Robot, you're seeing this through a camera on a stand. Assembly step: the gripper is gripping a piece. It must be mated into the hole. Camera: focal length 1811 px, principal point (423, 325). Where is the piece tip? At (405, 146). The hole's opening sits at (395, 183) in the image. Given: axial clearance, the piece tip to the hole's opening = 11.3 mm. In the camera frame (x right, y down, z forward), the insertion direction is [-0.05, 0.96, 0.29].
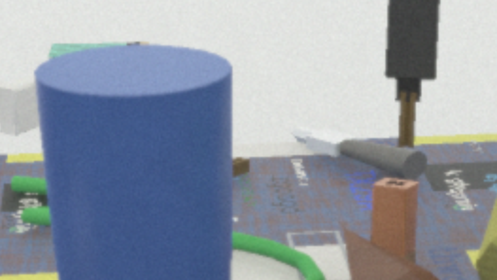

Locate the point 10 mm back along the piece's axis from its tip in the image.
(407, 113)
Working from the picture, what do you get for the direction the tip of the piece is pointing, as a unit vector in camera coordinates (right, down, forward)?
[-0.05, 0.96, 0.29]
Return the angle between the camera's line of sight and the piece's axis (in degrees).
79
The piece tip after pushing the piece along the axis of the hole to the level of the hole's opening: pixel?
(404, 182)
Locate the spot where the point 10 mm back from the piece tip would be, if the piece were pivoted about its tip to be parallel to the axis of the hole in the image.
(407, 113)
